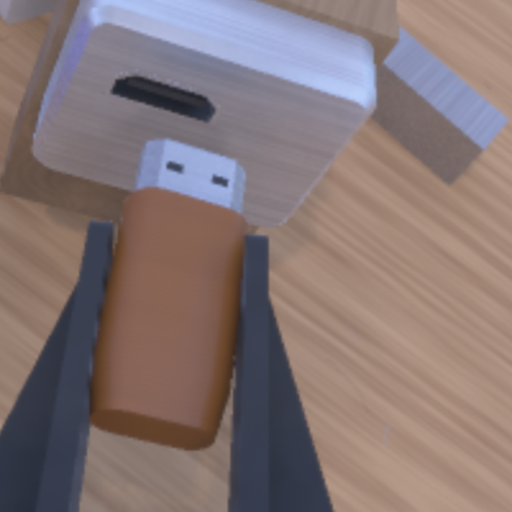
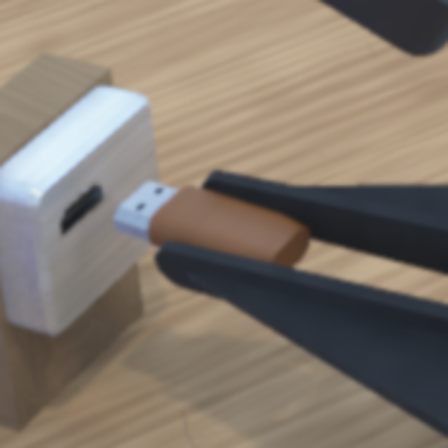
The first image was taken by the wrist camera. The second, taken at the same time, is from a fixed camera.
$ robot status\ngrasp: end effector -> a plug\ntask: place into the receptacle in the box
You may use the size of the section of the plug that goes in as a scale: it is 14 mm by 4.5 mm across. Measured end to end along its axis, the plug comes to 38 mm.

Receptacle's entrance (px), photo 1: (165, 97)
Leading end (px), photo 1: (196, 157)
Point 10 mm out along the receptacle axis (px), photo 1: (158, 153)
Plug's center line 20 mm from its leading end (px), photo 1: (175, 287)
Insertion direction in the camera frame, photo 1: [0.04, -0.77, 0.63]
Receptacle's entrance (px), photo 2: (81, 207)
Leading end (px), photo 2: (133, 202)
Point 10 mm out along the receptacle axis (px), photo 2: (122, 218)
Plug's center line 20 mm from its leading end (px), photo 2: (215, 229)
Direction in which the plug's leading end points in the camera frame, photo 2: [-0.87, -0.23, 0.43]
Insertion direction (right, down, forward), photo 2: [-0.89, -0.18, 0.42]
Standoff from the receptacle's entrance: 9.4 mm
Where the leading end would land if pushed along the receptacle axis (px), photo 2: (95, 192)
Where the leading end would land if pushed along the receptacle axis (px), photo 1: (201, 105)
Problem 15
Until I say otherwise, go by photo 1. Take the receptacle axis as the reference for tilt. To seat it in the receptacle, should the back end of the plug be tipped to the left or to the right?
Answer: right
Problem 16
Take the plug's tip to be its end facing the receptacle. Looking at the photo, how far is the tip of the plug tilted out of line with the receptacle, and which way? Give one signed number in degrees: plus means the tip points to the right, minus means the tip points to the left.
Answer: 3°
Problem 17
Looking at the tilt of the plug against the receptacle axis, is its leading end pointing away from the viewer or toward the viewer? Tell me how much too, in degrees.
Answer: Toward, 2 degrees
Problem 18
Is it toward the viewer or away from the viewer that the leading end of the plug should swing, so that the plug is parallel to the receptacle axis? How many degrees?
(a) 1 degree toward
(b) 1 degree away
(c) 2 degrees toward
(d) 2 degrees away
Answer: d
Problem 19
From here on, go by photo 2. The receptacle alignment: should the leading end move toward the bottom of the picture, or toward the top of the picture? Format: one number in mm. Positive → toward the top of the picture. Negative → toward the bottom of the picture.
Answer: -3.6
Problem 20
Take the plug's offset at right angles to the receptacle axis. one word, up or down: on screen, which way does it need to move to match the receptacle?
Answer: down
